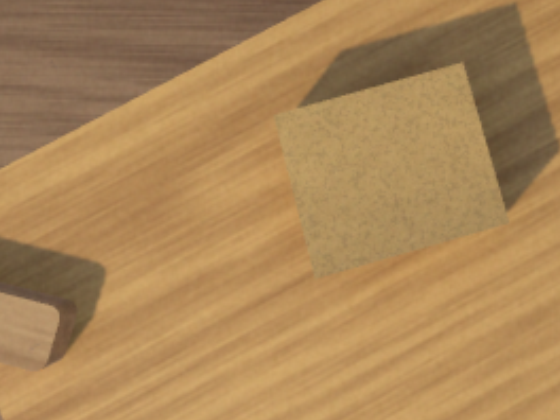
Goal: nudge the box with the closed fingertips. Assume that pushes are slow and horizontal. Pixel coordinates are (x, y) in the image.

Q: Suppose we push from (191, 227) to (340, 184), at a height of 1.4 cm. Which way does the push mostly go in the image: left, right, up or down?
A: right

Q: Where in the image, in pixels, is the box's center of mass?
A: (391, 169)

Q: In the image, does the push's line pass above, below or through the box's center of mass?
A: Through it

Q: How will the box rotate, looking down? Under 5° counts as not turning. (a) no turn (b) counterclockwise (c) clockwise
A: a
